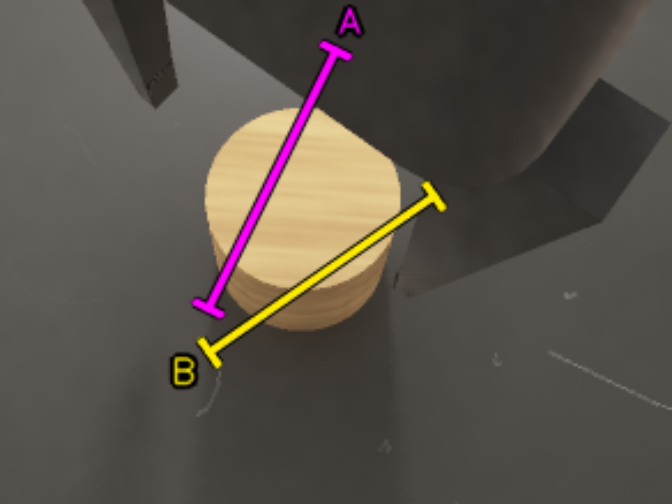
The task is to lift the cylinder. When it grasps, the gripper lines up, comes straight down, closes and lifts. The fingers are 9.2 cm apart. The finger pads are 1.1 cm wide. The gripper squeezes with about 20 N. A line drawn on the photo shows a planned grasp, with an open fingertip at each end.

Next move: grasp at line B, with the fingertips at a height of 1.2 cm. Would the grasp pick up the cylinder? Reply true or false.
true
